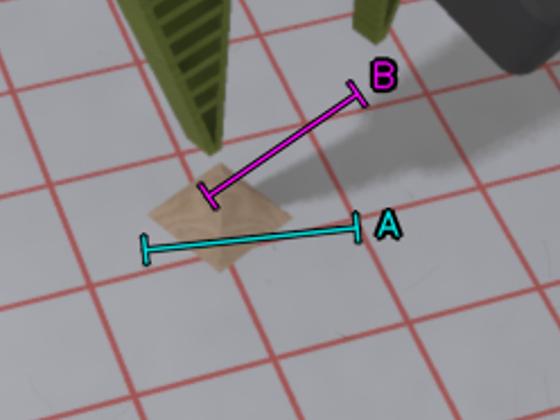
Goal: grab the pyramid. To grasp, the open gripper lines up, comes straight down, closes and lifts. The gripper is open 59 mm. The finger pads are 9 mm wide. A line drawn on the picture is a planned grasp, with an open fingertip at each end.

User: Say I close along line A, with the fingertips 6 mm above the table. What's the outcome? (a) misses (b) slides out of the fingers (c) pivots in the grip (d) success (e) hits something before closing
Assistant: b
